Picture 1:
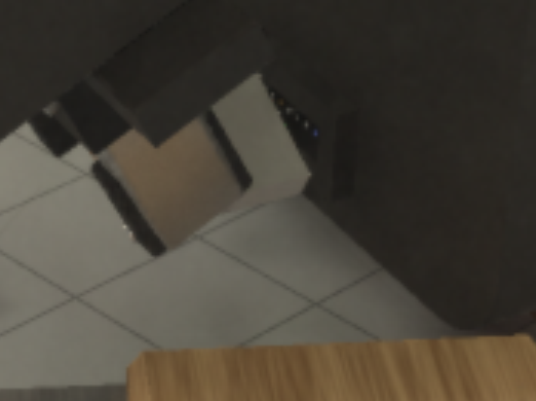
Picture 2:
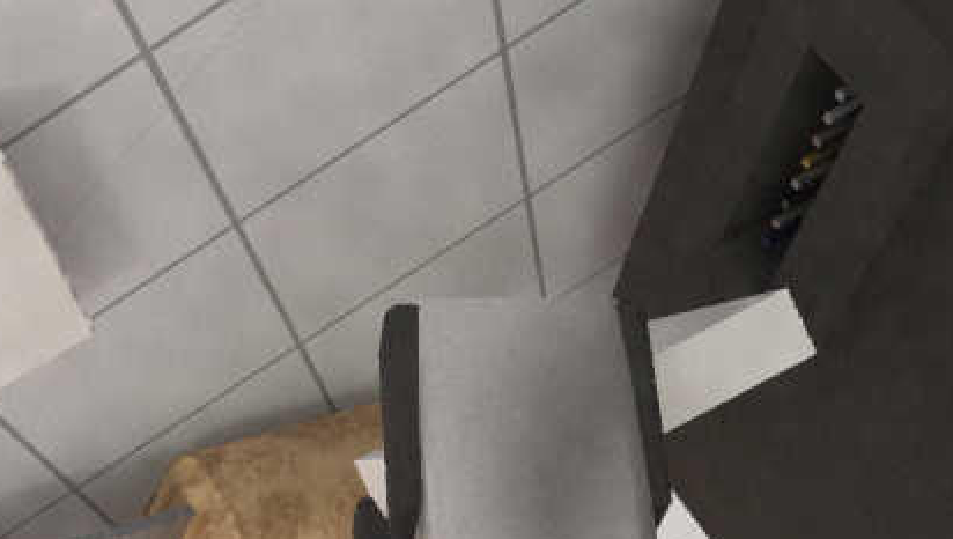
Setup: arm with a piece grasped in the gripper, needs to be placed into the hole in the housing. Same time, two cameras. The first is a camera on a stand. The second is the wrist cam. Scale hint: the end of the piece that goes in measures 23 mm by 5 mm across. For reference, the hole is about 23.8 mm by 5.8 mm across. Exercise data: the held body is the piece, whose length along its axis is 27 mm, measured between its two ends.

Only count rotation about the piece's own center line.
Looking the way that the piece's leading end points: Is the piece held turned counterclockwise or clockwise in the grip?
clockwise
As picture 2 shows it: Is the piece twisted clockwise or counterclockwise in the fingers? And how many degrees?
28° clockwise
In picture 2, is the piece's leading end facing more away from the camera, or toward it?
away
